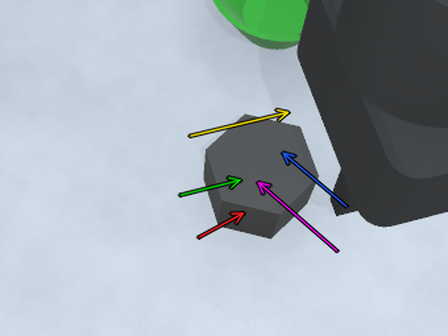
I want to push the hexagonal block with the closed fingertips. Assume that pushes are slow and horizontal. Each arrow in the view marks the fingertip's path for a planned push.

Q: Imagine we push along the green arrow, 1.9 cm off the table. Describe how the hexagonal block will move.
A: It slides along with almost no turn.
